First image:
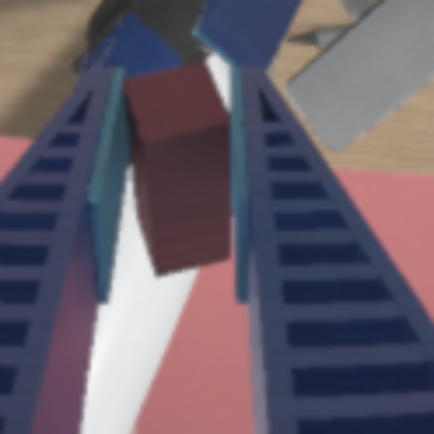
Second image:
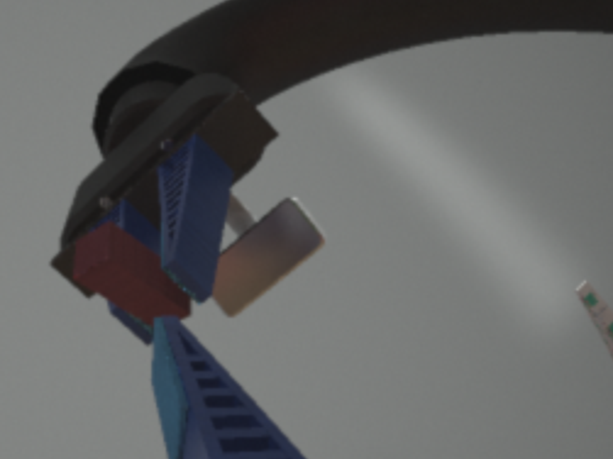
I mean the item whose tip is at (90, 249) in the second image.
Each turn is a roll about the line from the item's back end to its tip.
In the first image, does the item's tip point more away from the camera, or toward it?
Away
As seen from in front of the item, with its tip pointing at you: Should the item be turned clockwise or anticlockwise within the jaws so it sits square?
Anticlockwise
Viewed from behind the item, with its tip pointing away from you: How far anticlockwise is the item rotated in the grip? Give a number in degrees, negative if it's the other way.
17
